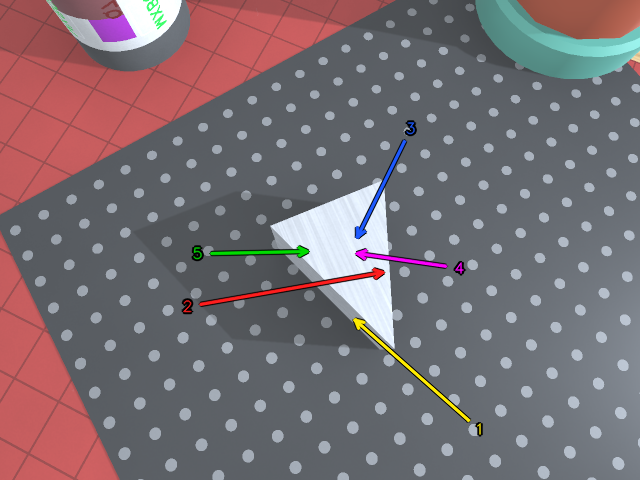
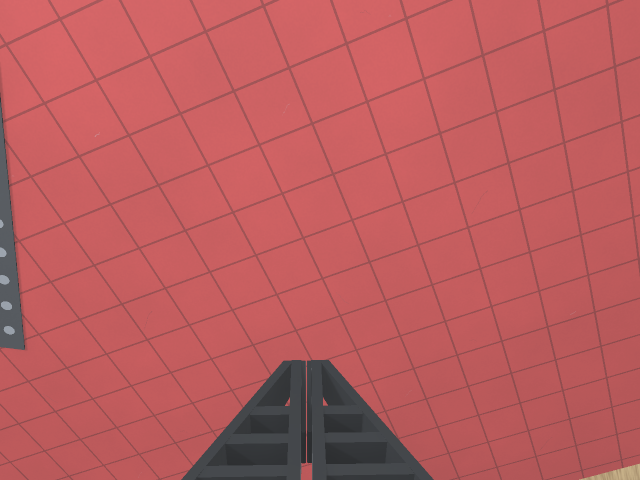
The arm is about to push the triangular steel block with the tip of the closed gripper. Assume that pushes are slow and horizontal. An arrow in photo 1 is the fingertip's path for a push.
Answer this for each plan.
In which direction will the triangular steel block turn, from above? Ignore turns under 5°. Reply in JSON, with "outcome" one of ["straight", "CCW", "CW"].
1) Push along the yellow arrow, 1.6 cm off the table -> {"outcome": "CW"}
